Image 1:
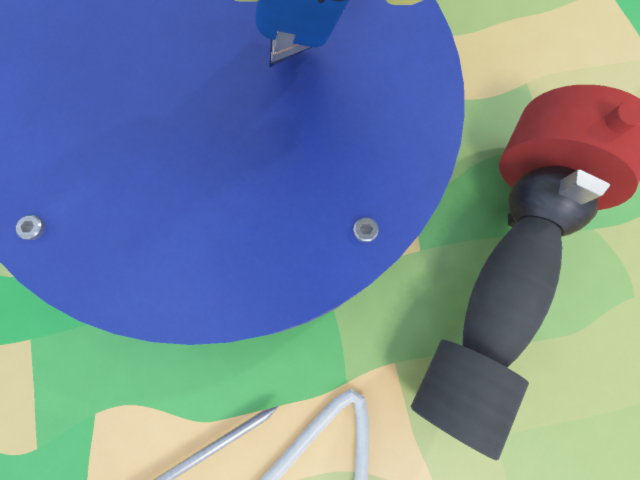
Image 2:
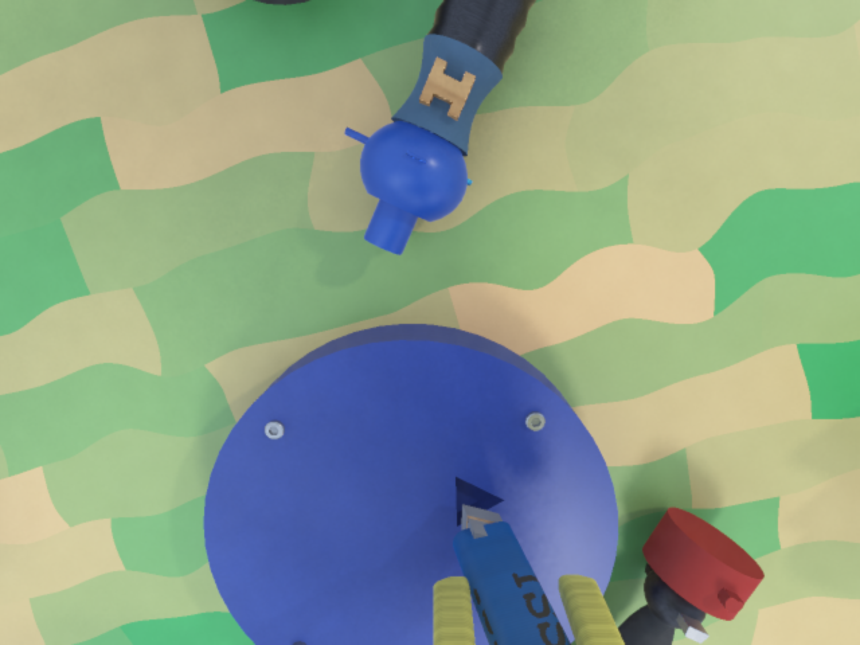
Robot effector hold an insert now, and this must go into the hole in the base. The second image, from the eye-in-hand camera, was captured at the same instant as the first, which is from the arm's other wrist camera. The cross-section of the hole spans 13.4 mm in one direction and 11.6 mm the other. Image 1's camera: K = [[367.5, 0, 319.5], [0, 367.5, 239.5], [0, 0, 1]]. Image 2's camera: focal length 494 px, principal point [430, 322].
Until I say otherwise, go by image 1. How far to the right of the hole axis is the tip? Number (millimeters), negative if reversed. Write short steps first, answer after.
Tip at [288, 38], hole at [289, 39]
Gap along the axis ≈ 3.0 mm
Pushed straight in, it lands at [289, 50]
Its miss has a component of 1.1 px left
Scale that way ≈ 4.88 px/mm
Offset = 1.1 / 4.88 = 0.2 mm
Final answer: -0.2
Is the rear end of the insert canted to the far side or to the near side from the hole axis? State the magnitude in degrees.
16° to the near side
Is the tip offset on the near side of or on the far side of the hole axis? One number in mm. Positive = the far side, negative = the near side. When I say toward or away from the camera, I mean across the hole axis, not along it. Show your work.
Image 1: tip at [288, 38], hole at [289, 39]
Image 2: tip at [473, 518], hole at [472, 501]
Let g be the gap along the axis, d the offset away from image 1's camera, and s the offset to the right in image 1
s ≈ -0.2 mm
In image 1 it looks 0.1 mm out along the axis: 0.67 g + 0.75 d = 0.1
In image 2 it looks 3.7 mm out along the axis: 0.53 g - 0.85 d = 3.7
Solving: g = 3.0 mm, d = -2.5 mm
Final answer: -2.5
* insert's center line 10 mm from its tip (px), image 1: [298, 8]
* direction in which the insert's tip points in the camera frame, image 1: [-0.26, -0.02, 0.97]
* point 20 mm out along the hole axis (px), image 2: [480, 557]
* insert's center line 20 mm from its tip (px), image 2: [507, 594]
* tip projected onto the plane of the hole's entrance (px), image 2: [472, 510]
